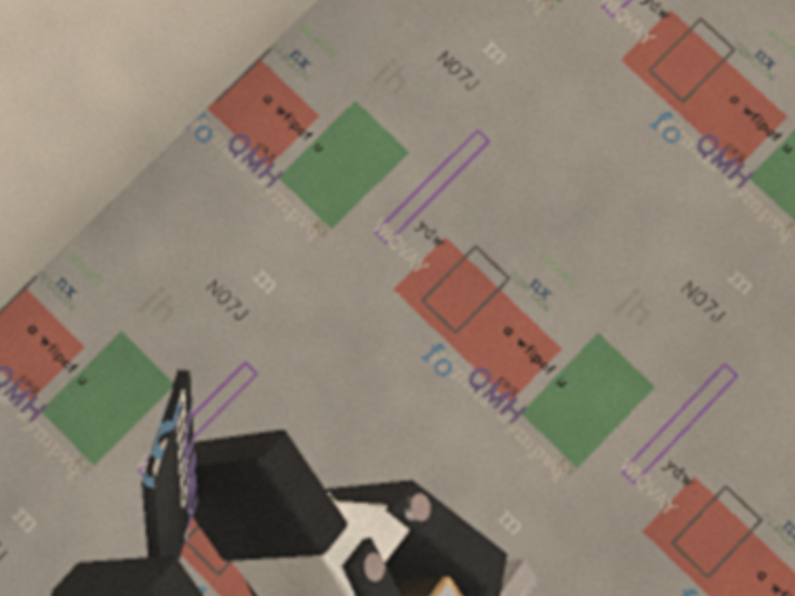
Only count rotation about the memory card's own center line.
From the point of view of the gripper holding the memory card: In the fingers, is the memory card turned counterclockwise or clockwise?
clockwise
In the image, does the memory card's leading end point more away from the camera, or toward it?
toward
